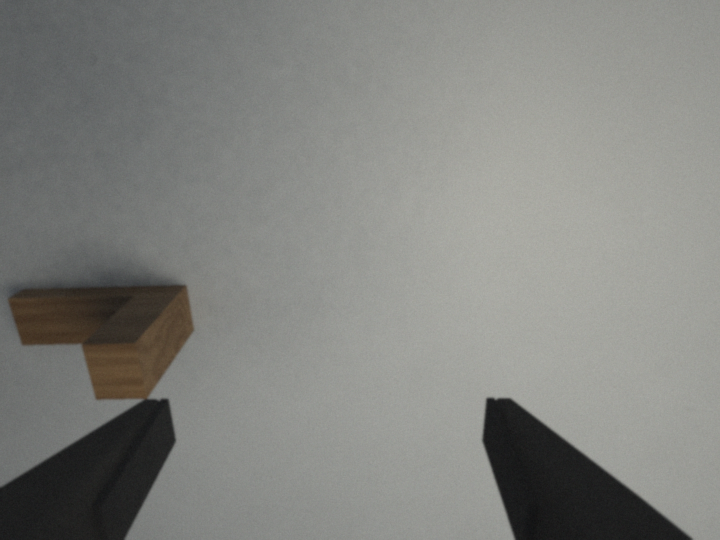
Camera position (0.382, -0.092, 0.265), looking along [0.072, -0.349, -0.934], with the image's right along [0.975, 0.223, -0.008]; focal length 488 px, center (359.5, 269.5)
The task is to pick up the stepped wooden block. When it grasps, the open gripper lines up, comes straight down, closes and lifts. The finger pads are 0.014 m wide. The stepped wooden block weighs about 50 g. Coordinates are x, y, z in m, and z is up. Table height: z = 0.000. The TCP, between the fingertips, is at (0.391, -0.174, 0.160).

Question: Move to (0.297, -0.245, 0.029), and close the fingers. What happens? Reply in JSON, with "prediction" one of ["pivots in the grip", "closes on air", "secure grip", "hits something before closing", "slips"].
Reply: {"prediction": "secure grip"}
